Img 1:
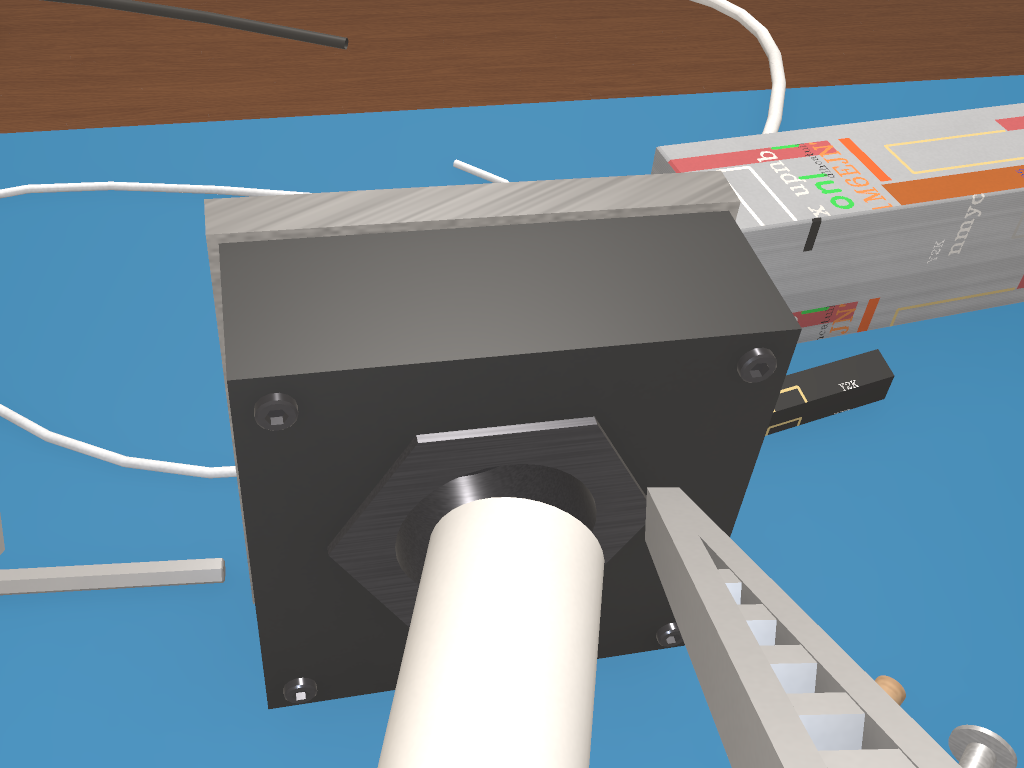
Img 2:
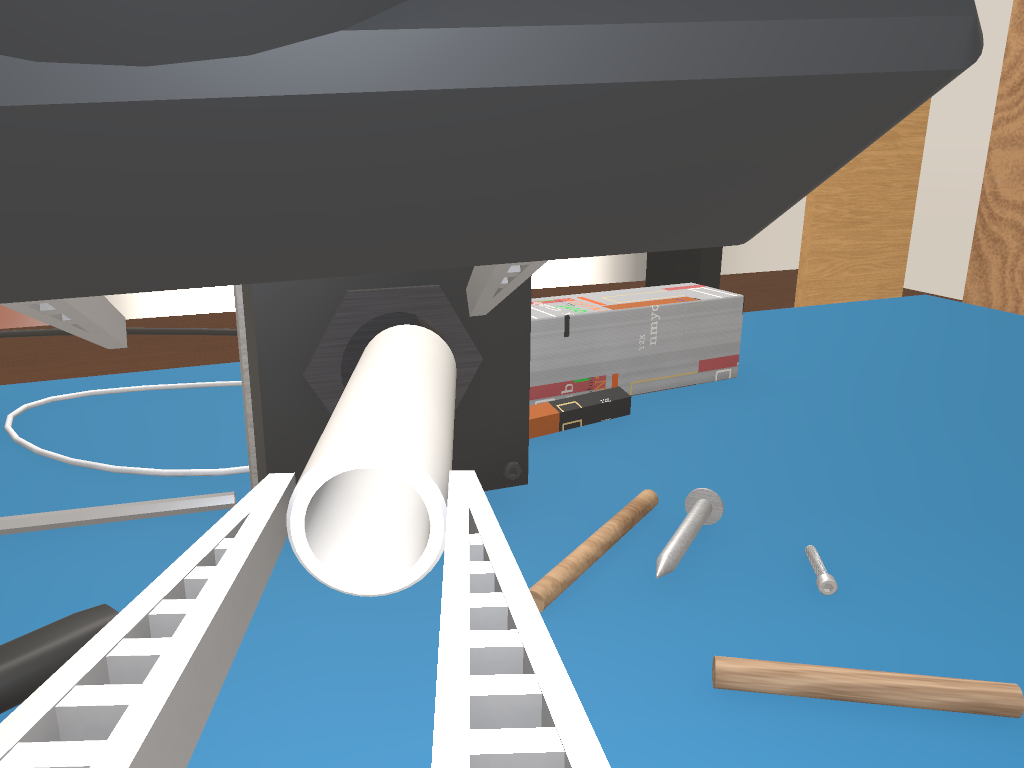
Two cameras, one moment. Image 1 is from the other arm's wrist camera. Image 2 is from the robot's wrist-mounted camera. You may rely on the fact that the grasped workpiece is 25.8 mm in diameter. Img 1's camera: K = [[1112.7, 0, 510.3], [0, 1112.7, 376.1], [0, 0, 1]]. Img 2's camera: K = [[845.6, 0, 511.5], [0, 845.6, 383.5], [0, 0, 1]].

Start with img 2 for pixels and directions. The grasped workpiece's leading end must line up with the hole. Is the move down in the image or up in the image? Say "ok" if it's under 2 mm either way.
ok

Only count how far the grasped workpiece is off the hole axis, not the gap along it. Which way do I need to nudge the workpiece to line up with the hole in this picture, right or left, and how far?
Left, 2 mm

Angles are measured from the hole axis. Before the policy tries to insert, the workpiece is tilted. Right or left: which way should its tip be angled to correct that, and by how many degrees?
Left, 20 degrees
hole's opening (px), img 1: (497, 534)
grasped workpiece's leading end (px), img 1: (516, 557)
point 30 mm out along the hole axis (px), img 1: (546, 714)
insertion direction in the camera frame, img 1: [-0.22, -0.68, 0.70]
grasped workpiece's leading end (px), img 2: (408, 371)
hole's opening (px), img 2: (397, 367)
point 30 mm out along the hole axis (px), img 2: (430, 399)
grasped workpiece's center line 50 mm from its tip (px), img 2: (392, 433)
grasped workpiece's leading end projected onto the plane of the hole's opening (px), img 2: (403, 367)
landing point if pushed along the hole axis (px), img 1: (509, 533)
